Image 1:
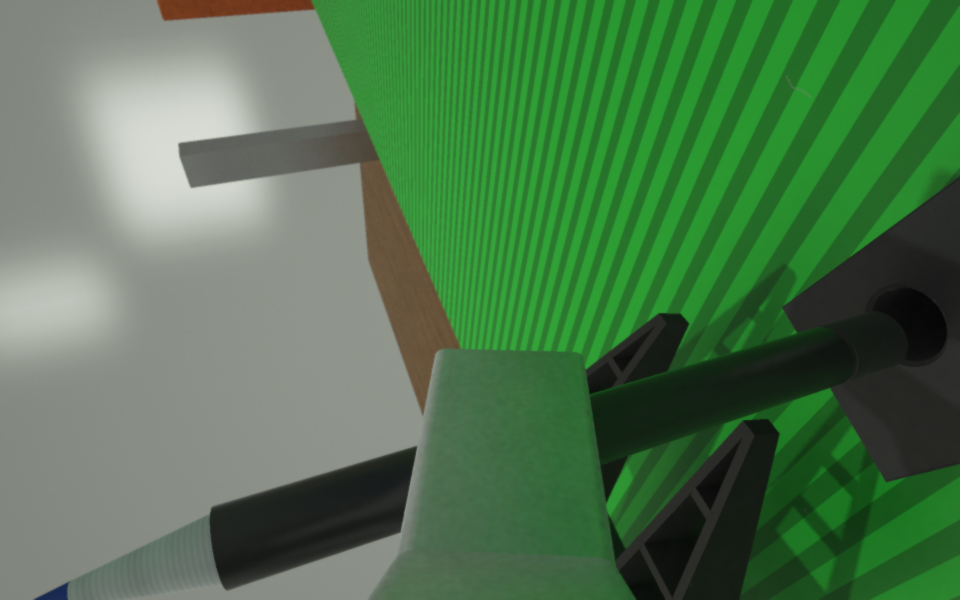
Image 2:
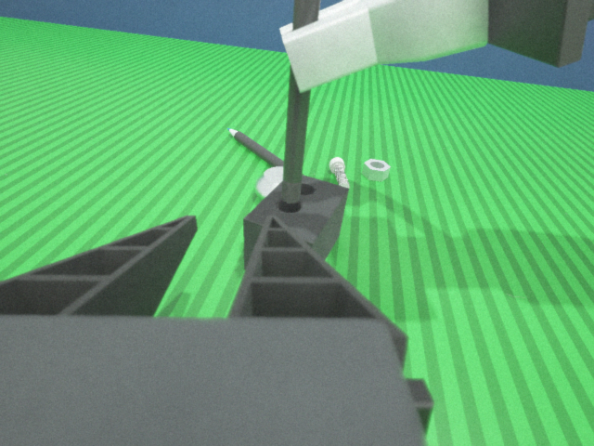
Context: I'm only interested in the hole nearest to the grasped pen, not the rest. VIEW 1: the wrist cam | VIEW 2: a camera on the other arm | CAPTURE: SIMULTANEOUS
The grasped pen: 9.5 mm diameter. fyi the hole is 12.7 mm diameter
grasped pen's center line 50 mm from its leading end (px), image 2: (298, 100)
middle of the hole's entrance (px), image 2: (289, 205)
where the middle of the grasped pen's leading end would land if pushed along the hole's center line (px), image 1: (902, 332)
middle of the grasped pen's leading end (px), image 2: (290, 199)
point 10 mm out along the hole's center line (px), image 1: (858, 339)
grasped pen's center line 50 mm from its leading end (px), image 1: (622, 420)
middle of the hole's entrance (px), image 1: (903, 325)
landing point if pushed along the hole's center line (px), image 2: (289, 206)
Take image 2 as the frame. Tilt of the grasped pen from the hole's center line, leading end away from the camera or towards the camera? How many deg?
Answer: 0°
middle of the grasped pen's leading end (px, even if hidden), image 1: (883, 338)
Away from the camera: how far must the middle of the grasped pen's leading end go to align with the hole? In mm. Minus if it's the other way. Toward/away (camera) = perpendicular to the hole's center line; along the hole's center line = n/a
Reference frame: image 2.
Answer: +1.2
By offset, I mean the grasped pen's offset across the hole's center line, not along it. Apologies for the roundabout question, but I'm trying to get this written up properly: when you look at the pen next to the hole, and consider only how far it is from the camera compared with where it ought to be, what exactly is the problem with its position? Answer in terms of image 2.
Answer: It's too close to the camera
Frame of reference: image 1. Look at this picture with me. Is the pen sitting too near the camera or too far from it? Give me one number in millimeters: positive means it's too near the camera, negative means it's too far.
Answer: -0.7 mm
